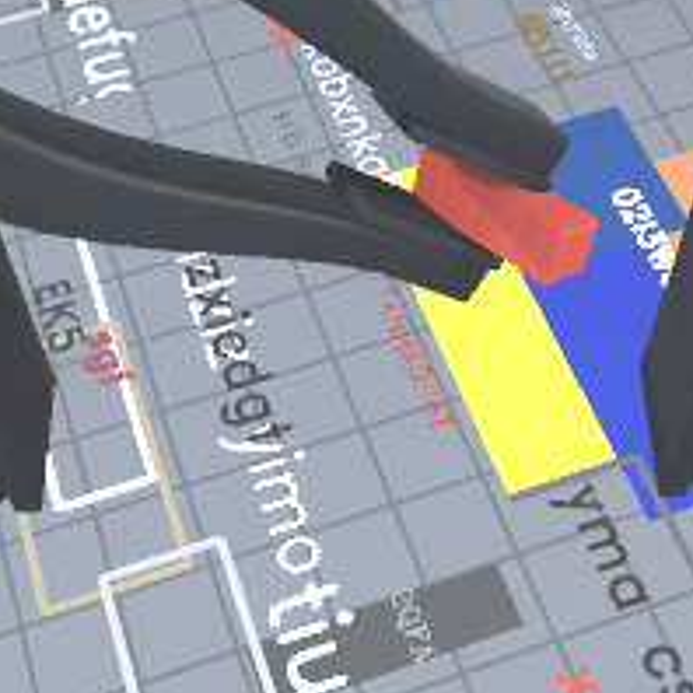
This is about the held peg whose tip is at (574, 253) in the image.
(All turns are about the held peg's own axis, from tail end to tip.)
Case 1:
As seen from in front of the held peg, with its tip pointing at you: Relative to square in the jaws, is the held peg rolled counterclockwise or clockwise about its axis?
counterclockwise
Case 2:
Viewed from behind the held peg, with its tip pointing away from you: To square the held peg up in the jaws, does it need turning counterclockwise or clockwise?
counterclockwise
